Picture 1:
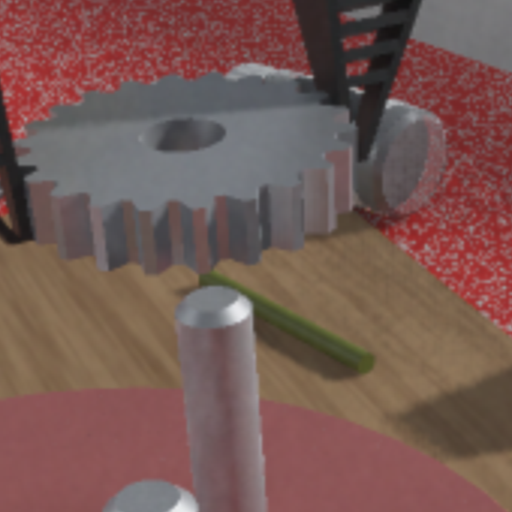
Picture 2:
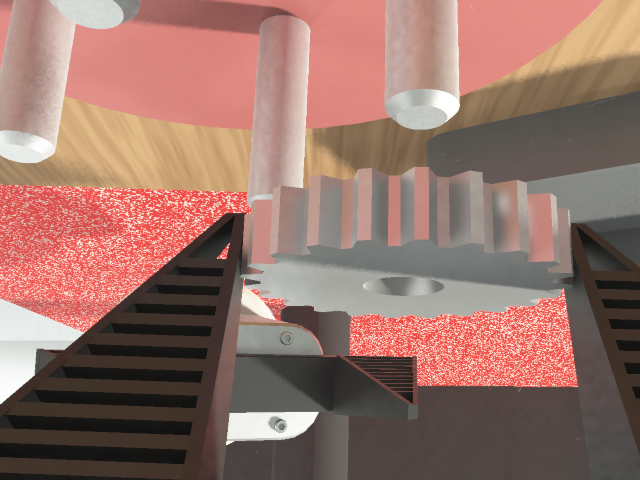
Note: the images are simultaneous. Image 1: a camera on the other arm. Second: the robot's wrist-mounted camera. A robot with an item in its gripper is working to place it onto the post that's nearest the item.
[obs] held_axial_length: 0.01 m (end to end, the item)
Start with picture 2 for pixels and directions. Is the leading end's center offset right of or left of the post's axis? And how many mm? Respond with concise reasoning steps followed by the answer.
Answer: Leading end at (403, 227), post at (421, 118)
Gap along the axis ≈ 19.5 mm
Pushed straight on, it lands at (404, 121)
Its miss has a component of 17.8 px left
Scale that way ≈ 5.83 px/mm
Offset = 17.8 / 5.83 = 3.1 mm
Answer: 3.1 mm left

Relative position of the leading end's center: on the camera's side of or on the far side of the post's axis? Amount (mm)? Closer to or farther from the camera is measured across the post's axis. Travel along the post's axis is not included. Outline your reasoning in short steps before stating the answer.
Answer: Picture 2: leading end at (403, 227), post at (421, 118)
Picture 1: leading end at (188, 195), post at (212, 298)
Let g be the gap along the axis, d the offset away from picture 2's camera, and s the offset to the right in picture 2
s ≈ -3.0 mm
In picture 2 it looks 17.8 mm out along the axis: 0.89 g + 0.46 d + 0.01 s = 17.8
In picture 1 it looks 16.3 mm out along the axis: 0.89 g - 0.42 d + 0.2 s = 16.3
Solving: g = 19.5 mm, d = 1.1 mm
Answer: 1.1 mm to the far side

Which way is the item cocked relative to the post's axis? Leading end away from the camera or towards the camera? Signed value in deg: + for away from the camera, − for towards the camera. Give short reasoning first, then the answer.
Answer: Leading end at (403, 227)
10 mm back along its center line: (403, 286)
If it were straight, that would be at (403, 286)
The difference has a component of 0.4 px away from the camera
At about 1.61 px/mm, that's 0.4 / 1.61 = 0.2 mm
Its rear end leans asin(0.2 / 10) = 1° that way, so its leading end points towards the camera
Answer: -1
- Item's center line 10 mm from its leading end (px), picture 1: (183, 135)
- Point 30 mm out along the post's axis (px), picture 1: (196, 125)
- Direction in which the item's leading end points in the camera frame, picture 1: [0.06, 0.81, 0.58]
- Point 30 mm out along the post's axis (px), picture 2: (422, 287)
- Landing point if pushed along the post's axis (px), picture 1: (199, 306)

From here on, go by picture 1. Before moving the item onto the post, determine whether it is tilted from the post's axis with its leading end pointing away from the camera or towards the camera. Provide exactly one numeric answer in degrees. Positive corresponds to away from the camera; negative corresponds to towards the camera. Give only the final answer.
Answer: 1

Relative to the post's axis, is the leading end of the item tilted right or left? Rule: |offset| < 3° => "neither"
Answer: neither
